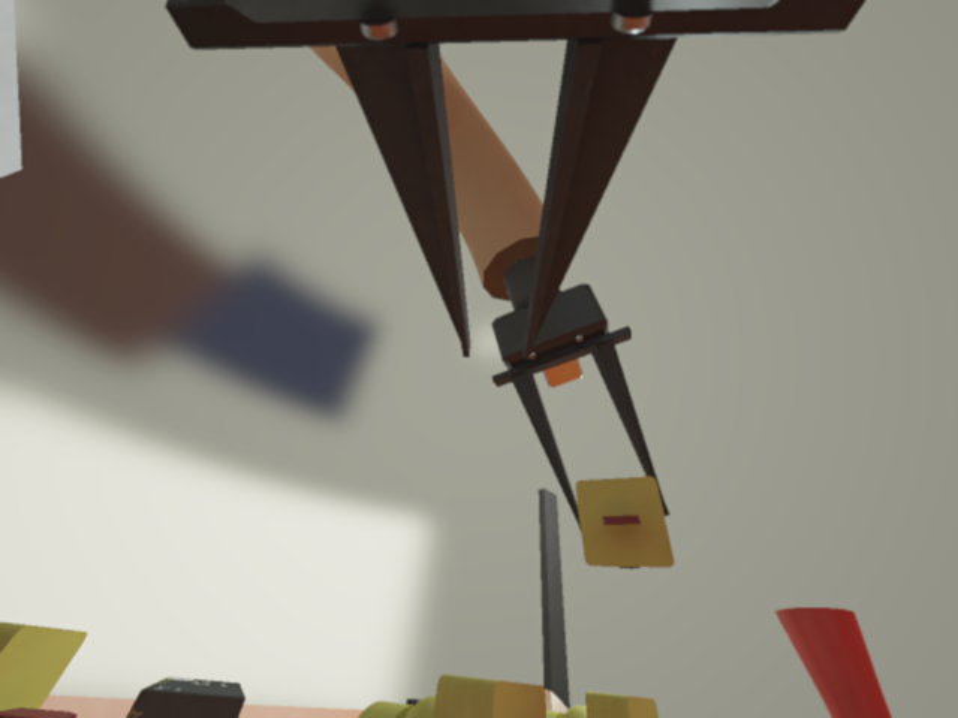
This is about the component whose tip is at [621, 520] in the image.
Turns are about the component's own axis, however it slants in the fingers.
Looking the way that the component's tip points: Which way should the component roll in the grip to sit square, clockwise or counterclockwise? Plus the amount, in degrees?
Clockwise, 12 deg
